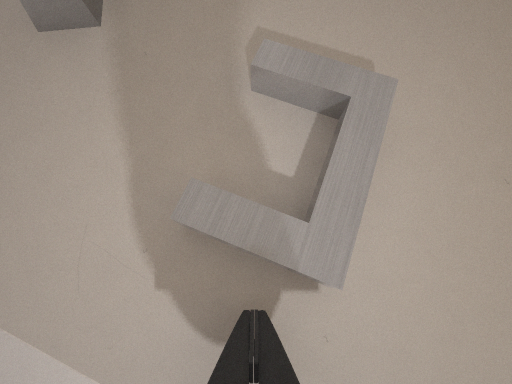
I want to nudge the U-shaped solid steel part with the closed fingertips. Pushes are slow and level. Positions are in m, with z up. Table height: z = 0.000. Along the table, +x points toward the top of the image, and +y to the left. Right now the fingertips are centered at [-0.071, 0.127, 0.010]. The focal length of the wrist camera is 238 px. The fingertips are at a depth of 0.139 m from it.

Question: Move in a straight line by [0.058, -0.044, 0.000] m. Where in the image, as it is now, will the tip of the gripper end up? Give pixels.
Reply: [321, 220]

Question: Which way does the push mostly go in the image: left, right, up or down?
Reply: up

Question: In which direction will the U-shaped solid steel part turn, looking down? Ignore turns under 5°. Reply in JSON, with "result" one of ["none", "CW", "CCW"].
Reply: {"result": "CCW"}

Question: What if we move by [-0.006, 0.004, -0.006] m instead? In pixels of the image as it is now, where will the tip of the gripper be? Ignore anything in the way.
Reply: [248, 329]

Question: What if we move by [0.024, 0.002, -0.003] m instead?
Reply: [251, 274]

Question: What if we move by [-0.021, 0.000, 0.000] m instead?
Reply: [254, 360]

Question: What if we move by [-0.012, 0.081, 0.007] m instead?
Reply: [104, 345]
